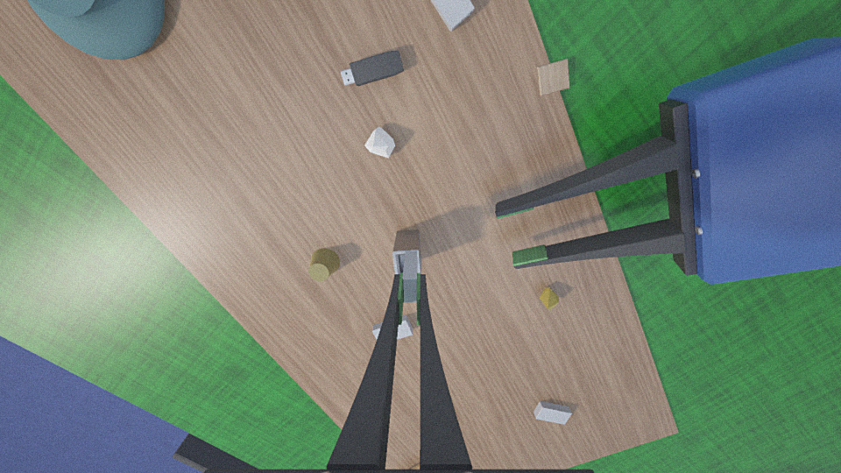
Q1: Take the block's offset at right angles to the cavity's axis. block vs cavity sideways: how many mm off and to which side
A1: 2.4 mm, right
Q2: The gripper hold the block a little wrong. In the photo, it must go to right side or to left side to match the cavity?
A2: Left side
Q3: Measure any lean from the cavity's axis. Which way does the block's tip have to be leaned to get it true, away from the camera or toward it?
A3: Away
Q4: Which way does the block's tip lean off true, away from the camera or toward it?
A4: Toward
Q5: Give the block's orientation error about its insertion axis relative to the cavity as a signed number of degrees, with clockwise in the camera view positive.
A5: 4°
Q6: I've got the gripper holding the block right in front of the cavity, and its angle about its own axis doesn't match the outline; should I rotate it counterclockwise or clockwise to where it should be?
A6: Rotate it 4° counterclockwise.
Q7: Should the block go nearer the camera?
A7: No
